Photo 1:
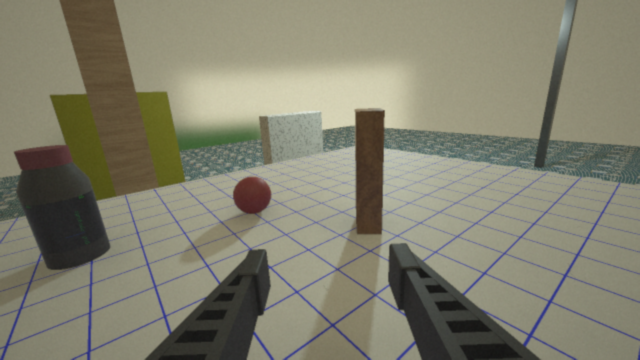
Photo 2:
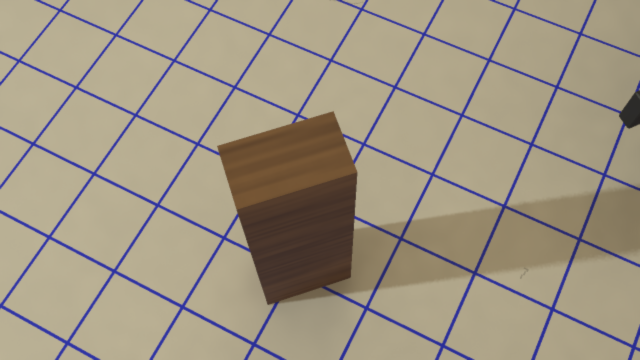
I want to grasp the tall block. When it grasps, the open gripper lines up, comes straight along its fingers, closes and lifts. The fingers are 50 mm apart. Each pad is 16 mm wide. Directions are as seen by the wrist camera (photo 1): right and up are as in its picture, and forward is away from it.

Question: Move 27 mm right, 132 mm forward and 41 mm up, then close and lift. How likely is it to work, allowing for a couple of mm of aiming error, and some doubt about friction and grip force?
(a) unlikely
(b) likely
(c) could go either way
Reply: c

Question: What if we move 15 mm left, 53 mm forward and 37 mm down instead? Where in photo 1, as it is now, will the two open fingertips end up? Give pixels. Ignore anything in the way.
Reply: (261, 299) and (342, 296)

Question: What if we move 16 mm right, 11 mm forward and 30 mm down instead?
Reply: (307, 326) and (416, 322)

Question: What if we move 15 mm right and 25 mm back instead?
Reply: (301, 292) and (453, 286)
